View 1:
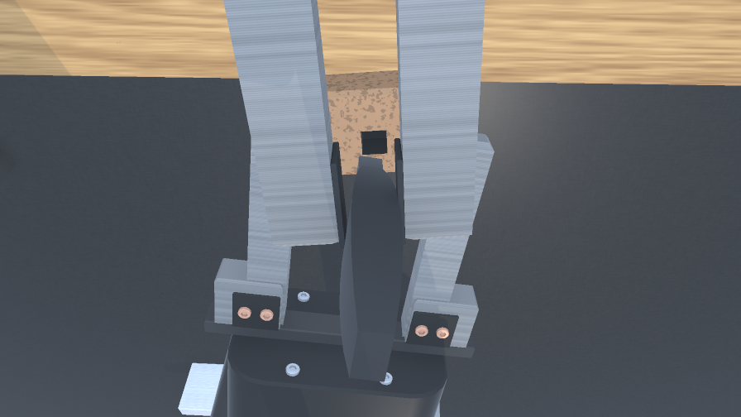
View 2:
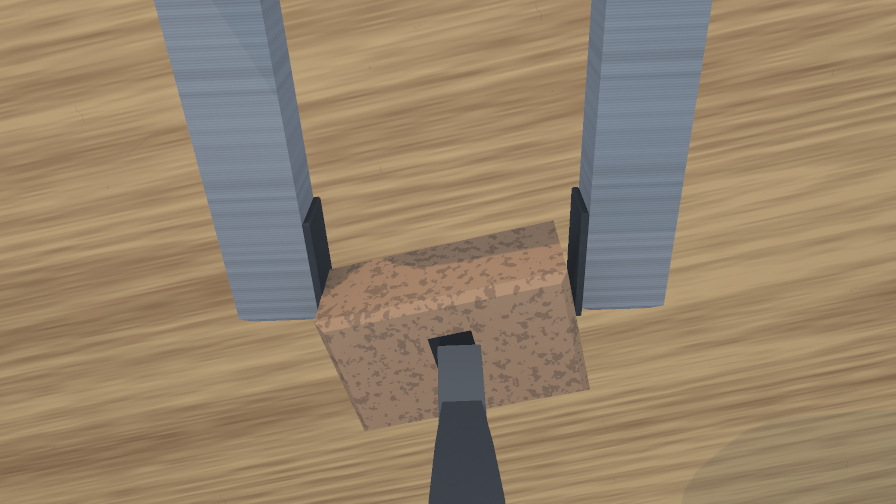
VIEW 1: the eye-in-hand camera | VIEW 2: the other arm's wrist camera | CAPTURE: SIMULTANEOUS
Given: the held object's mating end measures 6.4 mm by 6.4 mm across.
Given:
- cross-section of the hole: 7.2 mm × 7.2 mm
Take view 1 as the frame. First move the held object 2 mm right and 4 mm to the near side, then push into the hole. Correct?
Not yet. Swing the held object's tail end 7° to the far side, pivoting on its leading end. Twist it 12° counterclockwise, as seen from its tail end. Then make that move, and guide it straight in.
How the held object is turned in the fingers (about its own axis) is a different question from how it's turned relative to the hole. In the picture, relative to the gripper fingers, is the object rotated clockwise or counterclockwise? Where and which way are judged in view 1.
It's rotated clockwise.
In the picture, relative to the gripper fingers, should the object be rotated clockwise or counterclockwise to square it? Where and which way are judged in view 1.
It should be rotated counterclockwise.
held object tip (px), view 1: (369, 167)
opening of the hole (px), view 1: (374, 142)
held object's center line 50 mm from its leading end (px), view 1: (370, 255)
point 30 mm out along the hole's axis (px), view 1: (375, 195)
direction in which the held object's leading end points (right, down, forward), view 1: [-0.01, -0.41, 0.91]
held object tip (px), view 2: (459, 358)
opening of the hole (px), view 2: (454, 351)
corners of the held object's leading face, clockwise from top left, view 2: (437, 345), (480, 343), (480, 372), (439, 373)
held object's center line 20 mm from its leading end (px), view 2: (465, 479)
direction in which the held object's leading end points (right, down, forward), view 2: [-0.03, -0.64, 0.77]
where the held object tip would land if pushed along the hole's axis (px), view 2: (459, 329)
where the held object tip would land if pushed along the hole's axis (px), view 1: (368, 156)
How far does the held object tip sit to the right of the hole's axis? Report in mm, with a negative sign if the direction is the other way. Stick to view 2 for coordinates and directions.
1
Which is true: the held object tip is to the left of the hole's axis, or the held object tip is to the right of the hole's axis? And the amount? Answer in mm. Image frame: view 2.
right, 1 mm
